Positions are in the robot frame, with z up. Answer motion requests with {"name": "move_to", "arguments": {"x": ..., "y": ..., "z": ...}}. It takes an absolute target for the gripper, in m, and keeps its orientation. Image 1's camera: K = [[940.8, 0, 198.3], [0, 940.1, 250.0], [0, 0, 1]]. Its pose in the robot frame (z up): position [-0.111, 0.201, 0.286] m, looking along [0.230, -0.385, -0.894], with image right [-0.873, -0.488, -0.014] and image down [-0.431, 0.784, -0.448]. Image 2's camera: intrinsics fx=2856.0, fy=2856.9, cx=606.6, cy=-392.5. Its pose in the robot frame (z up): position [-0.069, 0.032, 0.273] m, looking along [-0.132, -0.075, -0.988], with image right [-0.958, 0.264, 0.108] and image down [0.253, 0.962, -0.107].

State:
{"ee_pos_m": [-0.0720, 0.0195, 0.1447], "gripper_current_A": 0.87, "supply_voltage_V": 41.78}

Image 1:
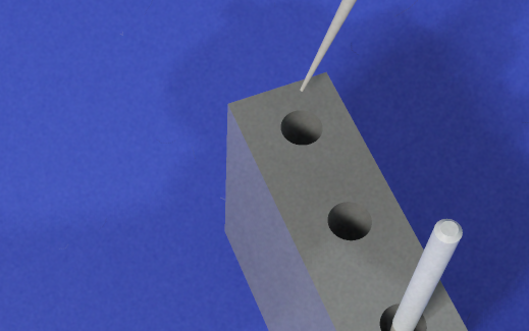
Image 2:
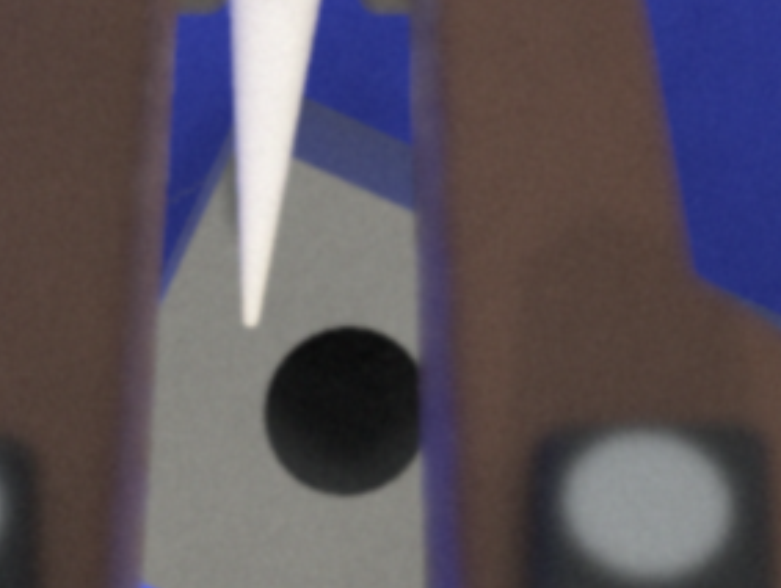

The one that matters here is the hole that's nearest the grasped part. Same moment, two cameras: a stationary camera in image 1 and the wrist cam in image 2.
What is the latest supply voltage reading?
41.78 V
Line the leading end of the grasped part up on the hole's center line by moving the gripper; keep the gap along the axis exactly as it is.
{"name": "move_to", "arguments": {"x": -0.0765, "y": 0.0277, "z": 0.1447}}
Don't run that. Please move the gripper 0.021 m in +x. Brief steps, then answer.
Now at [-0.0720, 0.0195, 0.1447]
Move by [0.0210, 0.0000, 0.0000]
x: -0.0720 + 0.0210 = -0.0510
y: 0.0195 + 0.0000 = 0.0195
z: 0.1447 + 0.0000 = 0.1447
Final answer: {"name": "move_to", "arguments": {"x": -0.0510, "y": 0.0195, "z": 0.1447}}
